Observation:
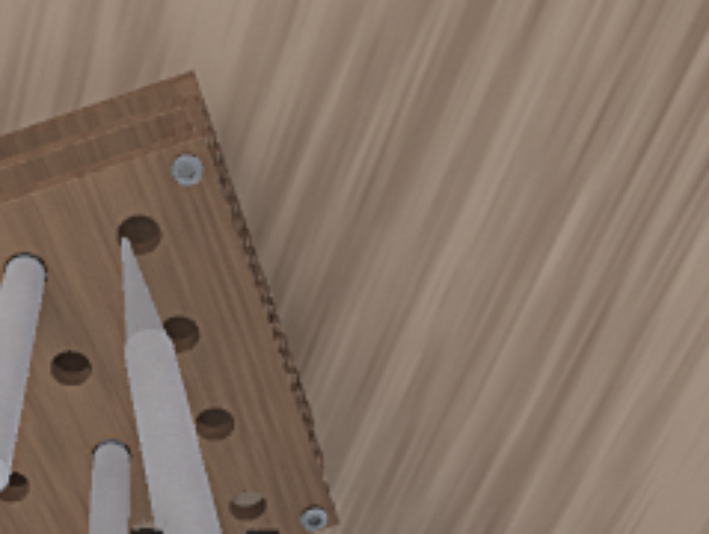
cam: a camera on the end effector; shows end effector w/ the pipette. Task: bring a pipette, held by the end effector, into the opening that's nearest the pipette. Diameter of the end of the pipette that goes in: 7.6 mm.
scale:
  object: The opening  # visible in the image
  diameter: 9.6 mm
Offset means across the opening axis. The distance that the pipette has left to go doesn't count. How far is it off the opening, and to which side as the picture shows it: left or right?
3 mm to the left

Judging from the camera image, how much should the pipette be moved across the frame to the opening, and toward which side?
3 mm toward the right

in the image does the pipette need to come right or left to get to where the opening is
right

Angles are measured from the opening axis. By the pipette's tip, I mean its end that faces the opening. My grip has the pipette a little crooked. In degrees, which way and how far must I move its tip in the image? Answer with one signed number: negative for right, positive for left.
-6°

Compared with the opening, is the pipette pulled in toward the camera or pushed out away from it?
Pulled in

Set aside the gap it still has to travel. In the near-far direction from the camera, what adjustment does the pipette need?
Move it farther from the camera.
